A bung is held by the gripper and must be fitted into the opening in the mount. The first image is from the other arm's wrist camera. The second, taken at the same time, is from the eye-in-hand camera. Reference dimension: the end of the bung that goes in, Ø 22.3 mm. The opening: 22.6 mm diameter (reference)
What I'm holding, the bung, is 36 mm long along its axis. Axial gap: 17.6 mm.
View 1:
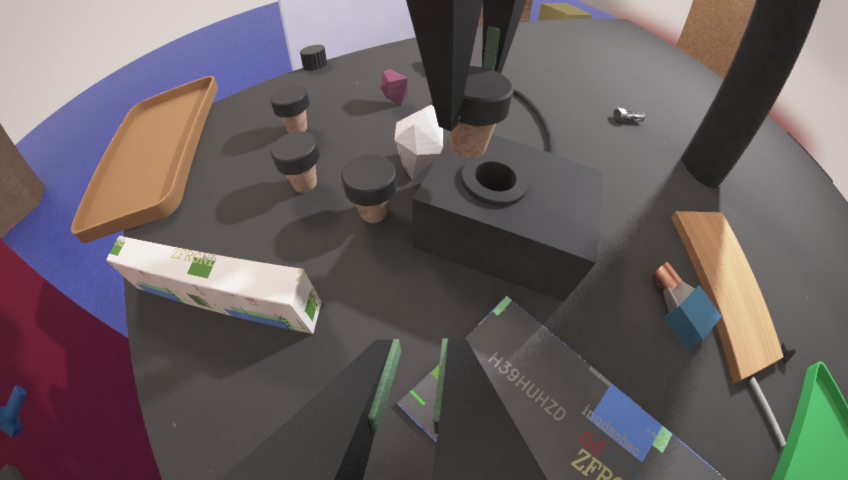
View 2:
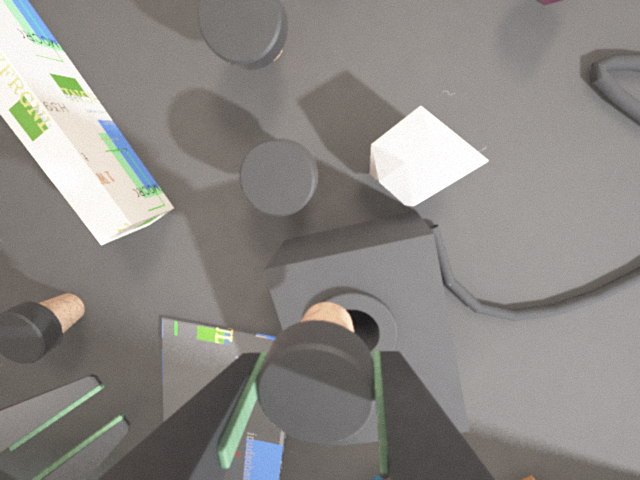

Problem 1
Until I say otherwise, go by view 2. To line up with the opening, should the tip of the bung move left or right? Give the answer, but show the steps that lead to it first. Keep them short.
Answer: Tip at (327, 324), opening at (352, 333)
Gap along the axis ≈ 17.6 mm
Pushed straight in, it lands at (331, 301)
Its miss has a component of 24.3 px left
Scale that way ≈ 2.44 px/mm
Offset = 24.3 / 2.44 = 10.0 mm
Final answer: right
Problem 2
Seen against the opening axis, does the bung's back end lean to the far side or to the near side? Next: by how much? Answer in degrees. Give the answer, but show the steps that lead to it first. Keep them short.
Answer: Tip at (327, 324)
30 mm back along its center line: (317, 381)
If it were straight, that would be at (317, 381)
The difference has a component of 0.0 px to the near side
At about 3.03 px/mm, that's 0.0 / 3.03 = 0.0 mm
Its back end leans asin(0.0 / 30) = 0° that way
Final answer: 0 deg
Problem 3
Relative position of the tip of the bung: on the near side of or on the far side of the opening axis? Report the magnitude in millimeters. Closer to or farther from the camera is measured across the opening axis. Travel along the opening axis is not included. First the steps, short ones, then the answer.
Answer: View 2: tip at (327, 324), opening at (352, 333)
View 1: tip at (468, 146), opening at (495, 175)
Let g be the gap along the axis, d the offset away from view 2's camera, and s the offset to the right in view 2
s ≈ -10.0 mm
In view 2 it looks -2.6 mm out along the axis: 0.53 g + 0.85 d + 0.05 s = -2.6
In view 1 it looks 10.6 mm out along the axis: 0.74 g - 0.27 d + 0.62 s = 10.6
Solving: g = 17.8 mm, d = -13.5 mm
Final answer: 13.5 mm to the near side
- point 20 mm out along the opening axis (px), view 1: (503, 146)
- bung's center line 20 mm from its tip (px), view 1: (473, 112)
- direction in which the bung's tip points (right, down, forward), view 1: [-0.02, 0.59, 0.81]
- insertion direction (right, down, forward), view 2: [0.11, -0.29, 0.95]
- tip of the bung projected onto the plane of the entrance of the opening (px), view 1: (464, 172)
